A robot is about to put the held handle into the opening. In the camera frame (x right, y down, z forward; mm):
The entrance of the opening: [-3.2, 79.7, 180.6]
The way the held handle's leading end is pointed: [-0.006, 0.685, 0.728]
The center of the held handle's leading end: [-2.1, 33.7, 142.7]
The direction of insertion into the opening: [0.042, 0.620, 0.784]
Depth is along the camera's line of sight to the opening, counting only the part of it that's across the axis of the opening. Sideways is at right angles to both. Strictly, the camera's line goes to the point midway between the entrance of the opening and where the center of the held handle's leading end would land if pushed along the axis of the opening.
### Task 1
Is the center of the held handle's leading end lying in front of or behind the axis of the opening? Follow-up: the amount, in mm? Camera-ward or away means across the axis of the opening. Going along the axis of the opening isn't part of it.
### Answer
12 mm behind
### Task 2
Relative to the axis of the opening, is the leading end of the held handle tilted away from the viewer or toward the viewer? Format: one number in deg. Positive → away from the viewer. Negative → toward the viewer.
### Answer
-4
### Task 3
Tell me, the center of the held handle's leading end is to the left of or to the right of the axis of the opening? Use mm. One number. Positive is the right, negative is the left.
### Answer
6
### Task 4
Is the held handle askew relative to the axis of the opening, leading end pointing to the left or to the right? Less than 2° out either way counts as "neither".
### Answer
left
